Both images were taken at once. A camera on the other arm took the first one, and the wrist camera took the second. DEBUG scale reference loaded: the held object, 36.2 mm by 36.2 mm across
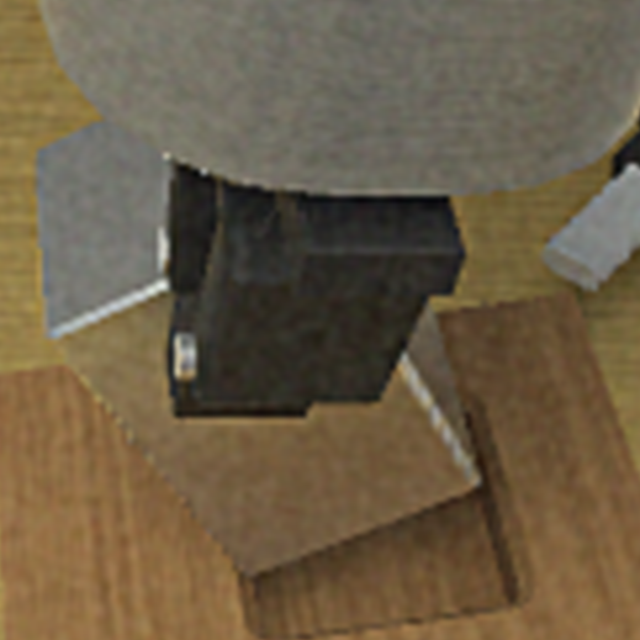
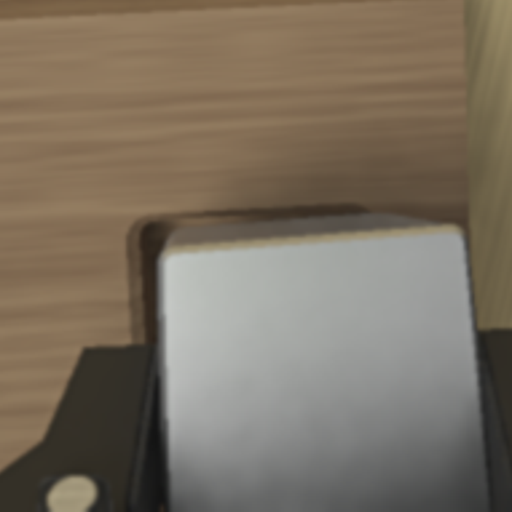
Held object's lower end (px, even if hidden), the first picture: x=341, y=440
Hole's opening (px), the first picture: x=369, y=507
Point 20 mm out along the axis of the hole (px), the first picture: x=368, y=422
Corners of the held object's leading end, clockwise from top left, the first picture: x=220, y=399, x=429, y=311, x=478, y=486, x=247, y=576
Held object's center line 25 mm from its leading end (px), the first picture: x=268, y=332
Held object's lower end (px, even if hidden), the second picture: x=288, y=340
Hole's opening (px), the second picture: x=255, y=327
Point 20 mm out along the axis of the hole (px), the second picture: x=255, y=397
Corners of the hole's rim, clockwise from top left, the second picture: x=137, y=227, x=363, y=213, x=371, y=426, x=148, y=441
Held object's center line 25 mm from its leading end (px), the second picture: x=302, y=365
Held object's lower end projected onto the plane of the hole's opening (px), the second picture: x=286, y=308
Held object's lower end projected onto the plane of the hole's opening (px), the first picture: x=342, y=482

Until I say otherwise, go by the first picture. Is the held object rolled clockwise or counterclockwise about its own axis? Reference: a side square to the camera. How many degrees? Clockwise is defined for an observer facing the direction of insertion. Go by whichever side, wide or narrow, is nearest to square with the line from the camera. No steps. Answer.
16 degrees clockwise

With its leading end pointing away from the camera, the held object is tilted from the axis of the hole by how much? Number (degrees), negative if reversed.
0

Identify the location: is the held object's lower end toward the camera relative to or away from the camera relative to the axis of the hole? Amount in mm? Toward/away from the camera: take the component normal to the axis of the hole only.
5 mm away

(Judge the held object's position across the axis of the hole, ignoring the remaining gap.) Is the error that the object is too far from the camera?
Yes

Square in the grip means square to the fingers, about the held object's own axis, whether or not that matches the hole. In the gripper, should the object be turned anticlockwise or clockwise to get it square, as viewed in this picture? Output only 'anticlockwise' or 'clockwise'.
clockwise

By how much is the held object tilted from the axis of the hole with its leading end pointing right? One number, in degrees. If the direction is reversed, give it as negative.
+22

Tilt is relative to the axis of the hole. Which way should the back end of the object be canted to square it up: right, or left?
It should be canted right.

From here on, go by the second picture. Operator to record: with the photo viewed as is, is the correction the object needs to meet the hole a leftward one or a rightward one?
Leftward

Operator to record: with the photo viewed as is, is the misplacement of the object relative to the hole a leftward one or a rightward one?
Rightward

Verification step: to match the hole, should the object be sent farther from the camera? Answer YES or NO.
YES

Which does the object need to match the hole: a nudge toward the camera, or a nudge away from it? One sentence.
It needs a nudge away from the camera.
